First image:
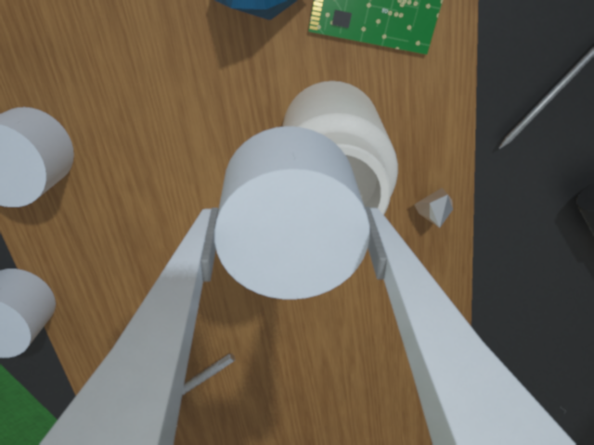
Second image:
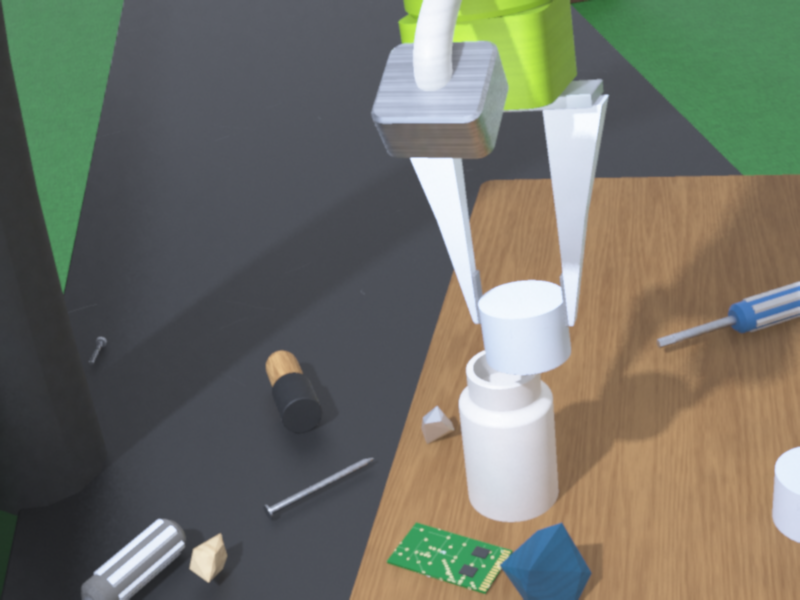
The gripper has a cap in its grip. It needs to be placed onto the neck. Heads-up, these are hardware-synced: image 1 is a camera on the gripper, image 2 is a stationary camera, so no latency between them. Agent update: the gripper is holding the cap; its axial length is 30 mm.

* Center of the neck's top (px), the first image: (337,195)
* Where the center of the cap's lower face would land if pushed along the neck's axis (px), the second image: (530,379)
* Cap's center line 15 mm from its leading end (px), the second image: (525,327)
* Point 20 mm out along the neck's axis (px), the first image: (340,220)
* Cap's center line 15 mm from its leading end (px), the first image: (290,211)
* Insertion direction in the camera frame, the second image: [0.11, 0.85, 0.51]
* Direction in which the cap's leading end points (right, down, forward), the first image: [-0.04, -0.52, 0.85]
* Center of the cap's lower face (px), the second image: (528,354)
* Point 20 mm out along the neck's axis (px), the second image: (500,332)

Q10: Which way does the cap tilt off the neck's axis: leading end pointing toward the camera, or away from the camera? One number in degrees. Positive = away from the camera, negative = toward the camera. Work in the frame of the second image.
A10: -6

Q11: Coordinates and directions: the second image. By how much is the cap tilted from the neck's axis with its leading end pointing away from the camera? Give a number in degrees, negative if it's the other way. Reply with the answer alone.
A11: -6
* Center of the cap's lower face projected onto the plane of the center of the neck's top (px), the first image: (291,171)
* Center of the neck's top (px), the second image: (502,366)

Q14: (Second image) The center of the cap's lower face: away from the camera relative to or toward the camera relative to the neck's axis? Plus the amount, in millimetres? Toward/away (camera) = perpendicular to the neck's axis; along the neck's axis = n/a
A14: Toward, 13.2 mm

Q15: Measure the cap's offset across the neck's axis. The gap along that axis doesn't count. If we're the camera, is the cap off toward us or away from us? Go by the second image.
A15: toward us

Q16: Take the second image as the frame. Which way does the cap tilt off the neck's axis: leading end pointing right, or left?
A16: Right

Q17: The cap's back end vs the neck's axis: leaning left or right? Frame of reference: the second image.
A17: Left
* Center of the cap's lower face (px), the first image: (289,187)

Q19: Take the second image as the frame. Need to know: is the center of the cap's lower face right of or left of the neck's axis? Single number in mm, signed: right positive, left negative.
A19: +13.2

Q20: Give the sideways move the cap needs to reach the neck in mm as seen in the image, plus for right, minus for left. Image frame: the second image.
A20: -13.2 mm

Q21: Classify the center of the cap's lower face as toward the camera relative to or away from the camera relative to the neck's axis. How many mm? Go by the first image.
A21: Toward, 9.1 mm

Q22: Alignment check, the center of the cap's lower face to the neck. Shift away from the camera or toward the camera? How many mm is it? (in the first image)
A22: Away, 9.1 mm

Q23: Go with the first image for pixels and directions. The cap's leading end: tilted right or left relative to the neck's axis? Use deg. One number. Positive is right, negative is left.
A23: -4
